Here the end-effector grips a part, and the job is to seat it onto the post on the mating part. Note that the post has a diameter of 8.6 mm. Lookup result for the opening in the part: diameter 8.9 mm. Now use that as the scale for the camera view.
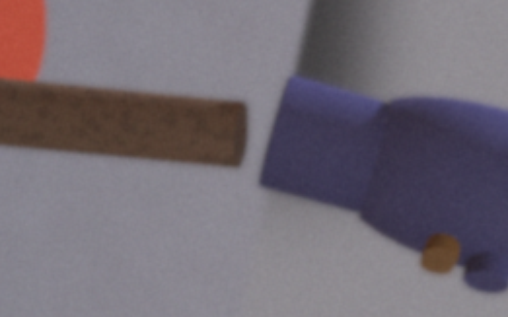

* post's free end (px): [241, 134]
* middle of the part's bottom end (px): [274, 130]
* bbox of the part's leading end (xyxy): [258, 74, 290, 186]
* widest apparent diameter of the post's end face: 66 px
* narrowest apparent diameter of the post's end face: 14 px
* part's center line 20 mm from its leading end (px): [426, 172]
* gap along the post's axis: 4.3 mm
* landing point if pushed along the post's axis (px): [240, 127]

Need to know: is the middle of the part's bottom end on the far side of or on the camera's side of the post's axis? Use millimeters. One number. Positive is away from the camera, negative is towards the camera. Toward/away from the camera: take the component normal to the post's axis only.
-0.9

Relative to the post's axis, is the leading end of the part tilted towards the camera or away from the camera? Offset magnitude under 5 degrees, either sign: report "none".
towards

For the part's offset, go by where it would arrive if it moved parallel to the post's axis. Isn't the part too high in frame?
Yes

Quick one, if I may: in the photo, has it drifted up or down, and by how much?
Up, 1.0 mm

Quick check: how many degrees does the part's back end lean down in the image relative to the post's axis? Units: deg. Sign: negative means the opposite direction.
+10
